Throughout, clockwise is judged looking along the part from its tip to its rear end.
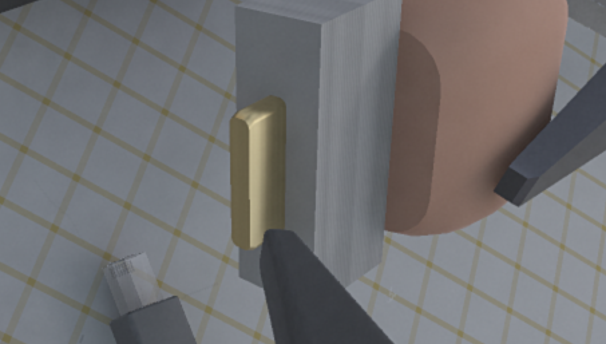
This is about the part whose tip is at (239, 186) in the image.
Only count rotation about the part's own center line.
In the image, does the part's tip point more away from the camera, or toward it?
toward

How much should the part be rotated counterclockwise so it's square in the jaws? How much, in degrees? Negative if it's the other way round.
-22
